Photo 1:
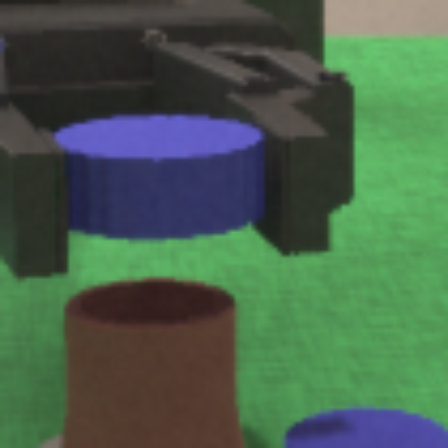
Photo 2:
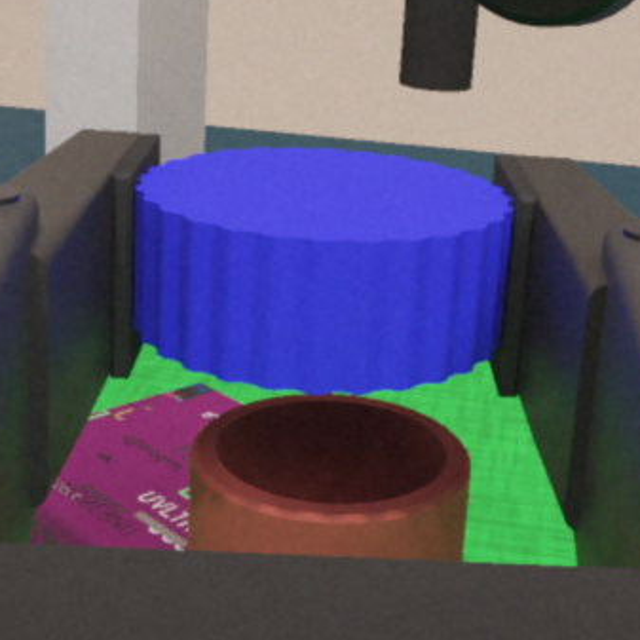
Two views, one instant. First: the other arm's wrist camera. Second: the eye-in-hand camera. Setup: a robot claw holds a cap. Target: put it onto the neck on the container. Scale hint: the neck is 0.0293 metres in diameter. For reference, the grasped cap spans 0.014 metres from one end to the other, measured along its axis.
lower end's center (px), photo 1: [158, 213]
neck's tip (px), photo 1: [150, 301]
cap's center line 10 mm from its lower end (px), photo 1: [158, 156]
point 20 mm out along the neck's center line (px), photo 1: [149, 187]
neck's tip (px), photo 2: [332, 447]
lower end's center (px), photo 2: [319, 321]
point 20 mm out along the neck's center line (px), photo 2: [343, 264]
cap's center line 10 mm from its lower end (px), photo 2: [324, 224]
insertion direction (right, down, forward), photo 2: [-0.07, 0.96, 0.26]
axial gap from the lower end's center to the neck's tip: 14.8 mm
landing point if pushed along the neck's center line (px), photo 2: [311, 457]
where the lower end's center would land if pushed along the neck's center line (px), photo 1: [159, 296]
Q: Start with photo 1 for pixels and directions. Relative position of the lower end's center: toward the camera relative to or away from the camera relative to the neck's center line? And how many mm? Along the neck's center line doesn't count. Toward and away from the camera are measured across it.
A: away, 2.9 mm
